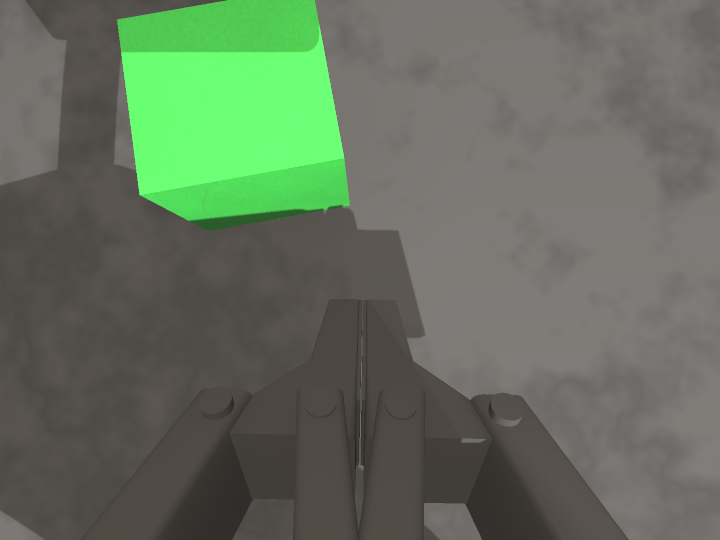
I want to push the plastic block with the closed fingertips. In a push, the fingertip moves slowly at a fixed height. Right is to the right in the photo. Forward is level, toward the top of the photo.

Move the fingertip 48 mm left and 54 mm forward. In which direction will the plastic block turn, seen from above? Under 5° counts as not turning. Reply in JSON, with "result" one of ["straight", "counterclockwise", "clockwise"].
{"result": "clockwise"}

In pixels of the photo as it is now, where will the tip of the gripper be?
(154, 98)

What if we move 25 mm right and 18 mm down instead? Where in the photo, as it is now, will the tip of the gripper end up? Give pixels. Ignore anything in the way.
(458, 330)

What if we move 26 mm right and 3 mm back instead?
(484, 350)
